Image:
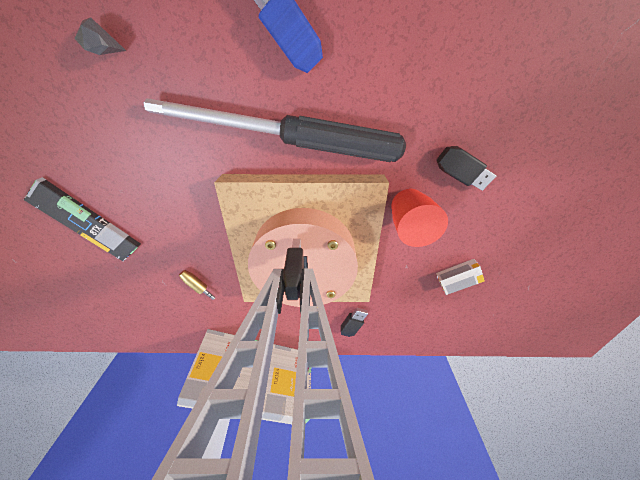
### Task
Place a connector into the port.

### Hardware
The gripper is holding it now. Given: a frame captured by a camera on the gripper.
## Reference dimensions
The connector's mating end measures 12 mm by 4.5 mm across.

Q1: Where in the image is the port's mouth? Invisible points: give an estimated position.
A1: [304, 263]
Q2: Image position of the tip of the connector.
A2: [297, 246]
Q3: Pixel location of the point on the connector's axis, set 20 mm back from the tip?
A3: [294, 267]
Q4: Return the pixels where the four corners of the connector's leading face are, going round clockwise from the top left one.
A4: [293, 238], [300, 238], [301, 253], [294, 253]
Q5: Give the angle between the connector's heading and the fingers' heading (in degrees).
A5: 0.4
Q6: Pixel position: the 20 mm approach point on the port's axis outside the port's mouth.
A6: [302, 284]
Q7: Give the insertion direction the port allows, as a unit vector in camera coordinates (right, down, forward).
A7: [0.00, -0.57, 0.82]
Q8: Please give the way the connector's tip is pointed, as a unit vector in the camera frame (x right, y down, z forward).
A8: [-0.01, -0.57, 0.82]
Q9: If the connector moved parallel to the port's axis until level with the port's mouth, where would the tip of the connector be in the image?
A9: [297, 243]
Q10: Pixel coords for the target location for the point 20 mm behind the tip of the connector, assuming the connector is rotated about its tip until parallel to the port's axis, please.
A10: [294, 267]
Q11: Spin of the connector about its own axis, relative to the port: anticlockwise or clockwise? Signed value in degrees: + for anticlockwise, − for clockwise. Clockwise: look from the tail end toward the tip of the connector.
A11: 0.1
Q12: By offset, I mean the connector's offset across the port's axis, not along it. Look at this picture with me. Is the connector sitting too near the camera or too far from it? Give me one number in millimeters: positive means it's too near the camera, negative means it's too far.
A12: +16.0 mm
